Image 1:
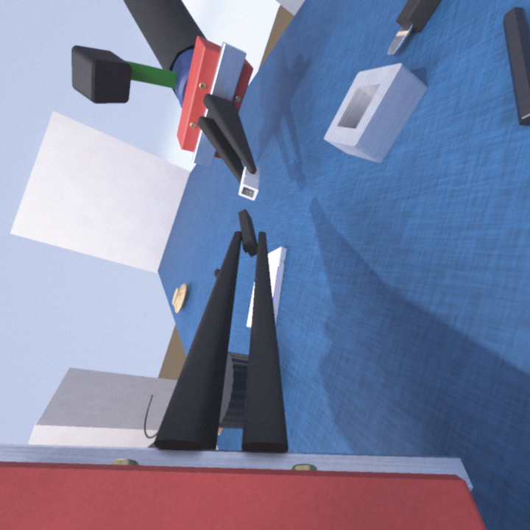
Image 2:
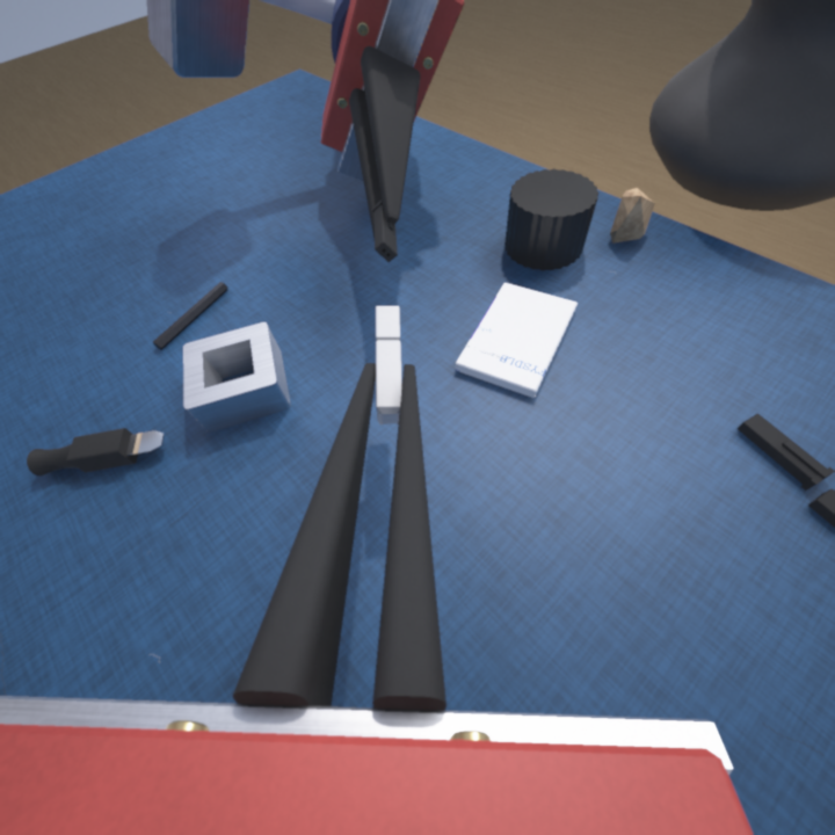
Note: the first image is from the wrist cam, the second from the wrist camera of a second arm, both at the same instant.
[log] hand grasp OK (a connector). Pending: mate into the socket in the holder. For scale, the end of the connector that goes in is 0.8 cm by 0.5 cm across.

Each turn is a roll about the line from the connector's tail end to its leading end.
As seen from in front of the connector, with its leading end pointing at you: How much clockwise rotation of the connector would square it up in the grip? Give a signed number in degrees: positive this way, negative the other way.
-25
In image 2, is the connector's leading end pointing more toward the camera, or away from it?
Toward
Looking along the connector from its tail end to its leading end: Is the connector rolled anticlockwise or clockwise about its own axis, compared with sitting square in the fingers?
Anticlockwise
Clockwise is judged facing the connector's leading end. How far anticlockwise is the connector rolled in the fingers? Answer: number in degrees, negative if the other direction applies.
-25
